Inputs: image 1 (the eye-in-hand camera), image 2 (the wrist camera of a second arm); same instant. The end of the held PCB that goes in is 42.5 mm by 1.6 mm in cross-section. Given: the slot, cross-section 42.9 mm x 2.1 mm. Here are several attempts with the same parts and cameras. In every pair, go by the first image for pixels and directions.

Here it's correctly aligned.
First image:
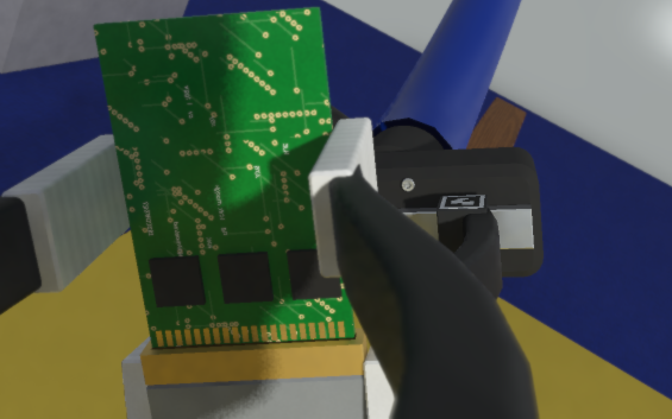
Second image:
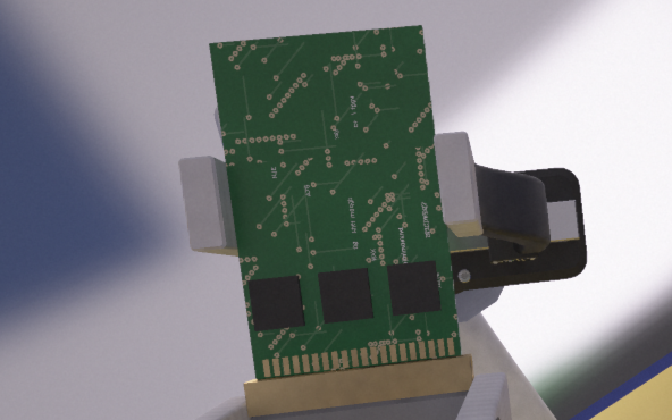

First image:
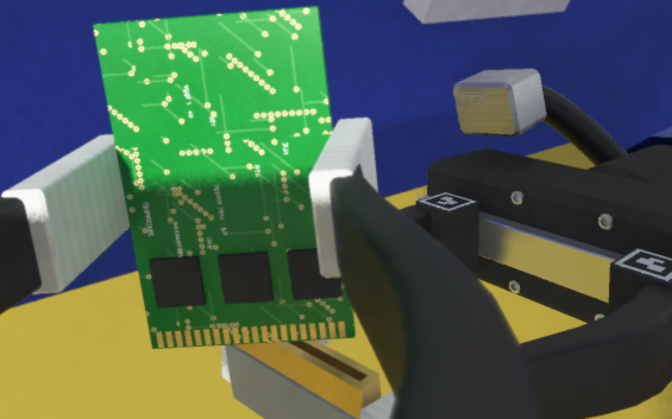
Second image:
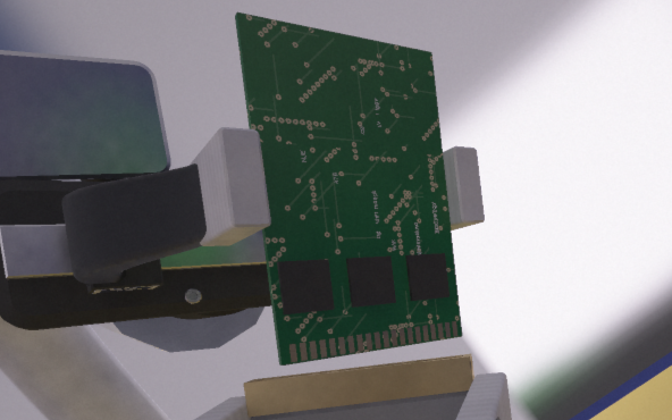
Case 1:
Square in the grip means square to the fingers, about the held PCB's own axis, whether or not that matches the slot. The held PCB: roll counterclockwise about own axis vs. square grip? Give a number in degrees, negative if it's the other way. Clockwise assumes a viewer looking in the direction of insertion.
0
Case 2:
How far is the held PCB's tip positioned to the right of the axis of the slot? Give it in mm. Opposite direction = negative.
-7.6
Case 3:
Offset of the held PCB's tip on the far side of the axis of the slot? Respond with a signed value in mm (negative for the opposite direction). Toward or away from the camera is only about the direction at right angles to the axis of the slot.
-1.6
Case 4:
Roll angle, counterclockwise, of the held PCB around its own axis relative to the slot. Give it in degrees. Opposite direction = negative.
37
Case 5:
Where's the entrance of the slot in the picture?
(291,339)
